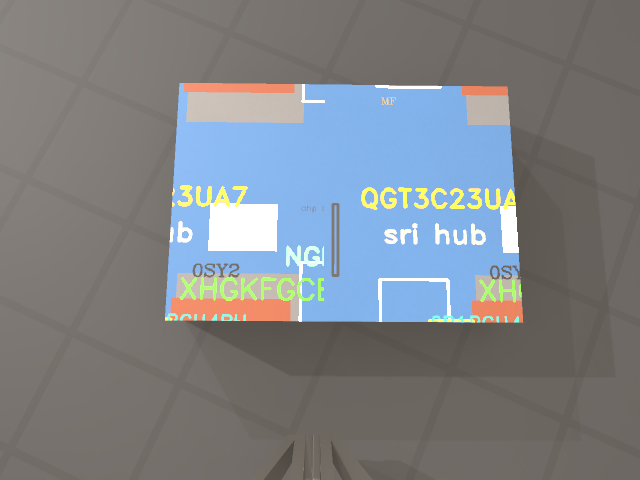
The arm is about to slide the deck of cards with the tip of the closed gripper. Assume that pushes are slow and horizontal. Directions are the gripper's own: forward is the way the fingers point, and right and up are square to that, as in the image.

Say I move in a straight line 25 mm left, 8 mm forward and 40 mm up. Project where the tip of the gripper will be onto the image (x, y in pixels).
(218, 269)

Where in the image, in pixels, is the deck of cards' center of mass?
(342, 206)

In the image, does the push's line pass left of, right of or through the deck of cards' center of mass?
Left of it

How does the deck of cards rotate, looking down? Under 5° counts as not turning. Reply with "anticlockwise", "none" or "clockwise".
clockwise

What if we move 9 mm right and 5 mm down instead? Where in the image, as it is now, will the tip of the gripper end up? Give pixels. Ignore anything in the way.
(351, 465)
